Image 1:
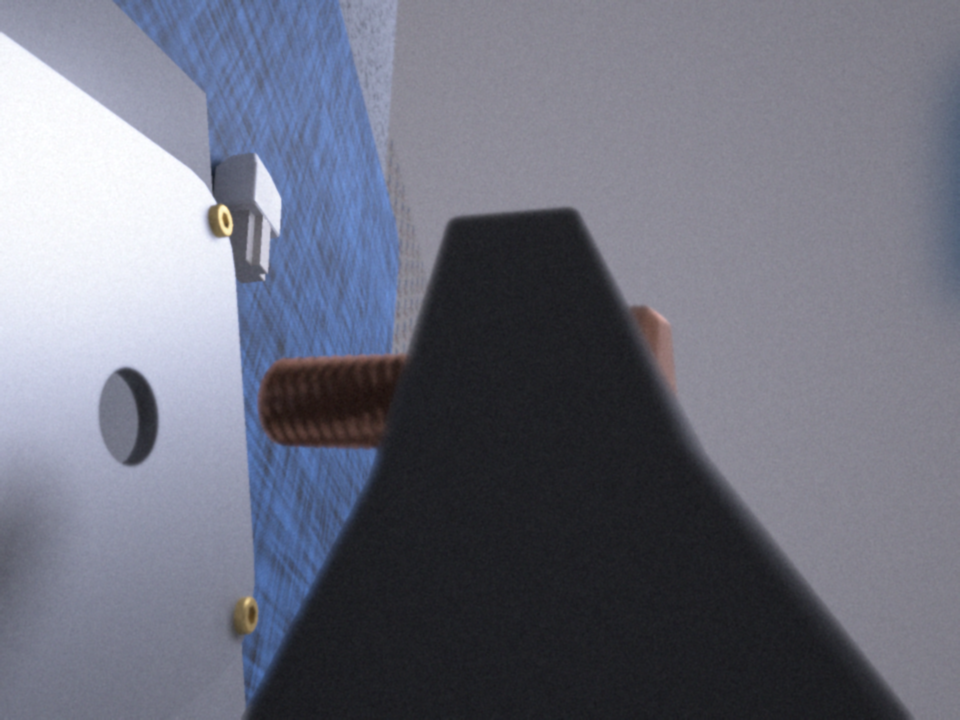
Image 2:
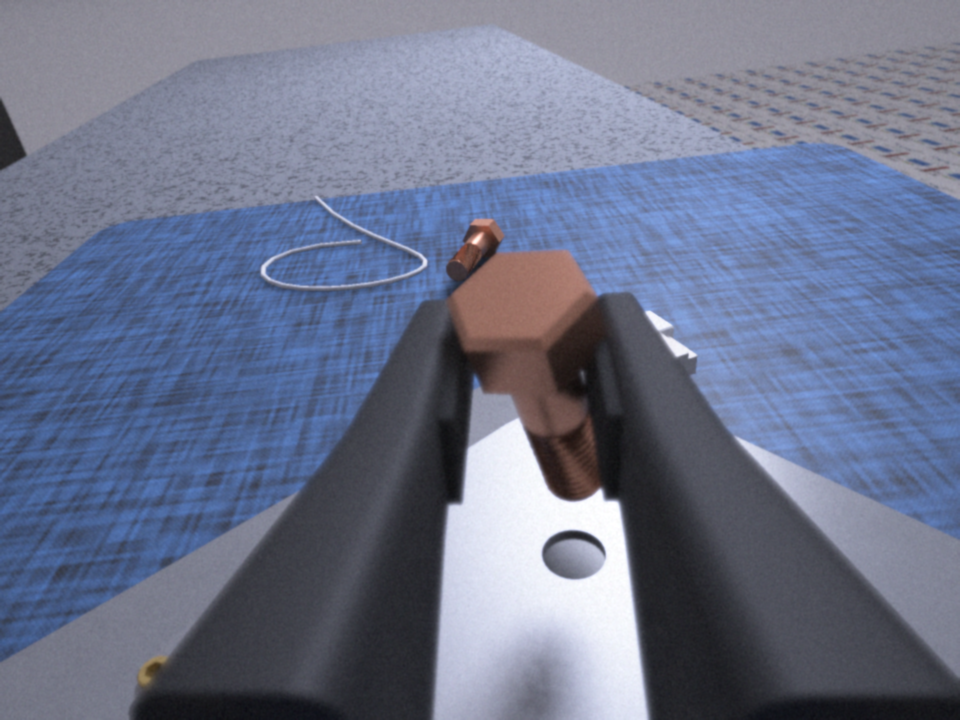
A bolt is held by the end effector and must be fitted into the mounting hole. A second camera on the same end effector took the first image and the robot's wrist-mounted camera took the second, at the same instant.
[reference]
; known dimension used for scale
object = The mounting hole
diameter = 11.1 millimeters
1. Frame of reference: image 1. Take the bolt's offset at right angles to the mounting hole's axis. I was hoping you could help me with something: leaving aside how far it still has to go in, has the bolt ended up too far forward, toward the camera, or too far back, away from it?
back

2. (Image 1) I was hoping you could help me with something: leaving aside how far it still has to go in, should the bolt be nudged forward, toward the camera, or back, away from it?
forward

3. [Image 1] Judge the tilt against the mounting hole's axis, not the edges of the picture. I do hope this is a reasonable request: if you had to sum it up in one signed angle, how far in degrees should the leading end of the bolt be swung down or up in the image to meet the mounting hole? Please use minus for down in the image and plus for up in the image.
-4.5°

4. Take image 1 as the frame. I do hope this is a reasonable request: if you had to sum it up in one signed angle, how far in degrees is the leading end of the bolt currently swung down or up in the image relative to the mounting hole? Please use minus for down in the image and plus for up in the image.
+4.5°

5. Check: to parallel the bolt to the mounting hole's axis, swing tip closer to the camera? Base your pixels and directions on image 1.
yes

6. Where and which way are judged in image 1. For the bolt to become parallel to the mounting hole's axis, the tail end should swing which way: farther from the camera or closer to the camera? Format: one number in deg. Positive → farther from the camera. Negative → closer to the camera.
18.9
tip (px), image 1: (285, 402)
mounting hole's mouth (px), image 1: (130, 416)
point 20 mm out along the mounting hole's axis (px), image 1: (306, 398)
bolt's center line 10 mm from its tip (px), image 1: (363, 401)
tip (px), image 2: (575, 475)
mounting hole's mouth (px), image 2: (573, 553)
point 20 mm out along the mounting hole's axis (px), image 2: (571, 465)
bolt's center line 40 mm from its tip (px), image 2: (518, 297)
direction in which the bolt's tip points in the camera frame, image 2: [0.27, 0.63, 0.73]
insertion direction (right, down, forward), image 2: [0.10, 0.84, 0.53]
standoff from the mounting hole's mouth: 17.5 mm
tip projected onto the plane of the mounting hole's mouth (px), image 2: (577, 551)
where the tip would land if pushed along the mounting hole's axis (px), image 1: (134, 417)

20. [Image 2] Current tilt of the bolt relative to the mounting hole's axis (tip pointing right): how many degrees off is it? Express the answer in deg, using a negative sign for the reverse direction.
8.5

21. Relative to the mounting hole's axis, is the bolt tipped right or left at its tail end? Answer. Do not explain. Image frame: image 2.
left

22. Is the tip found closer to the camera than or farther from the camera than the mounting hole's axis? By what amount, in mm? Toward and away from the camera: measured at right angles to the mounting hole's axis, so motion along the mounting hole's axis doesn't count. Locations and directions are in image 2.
farther, 0.4 mm
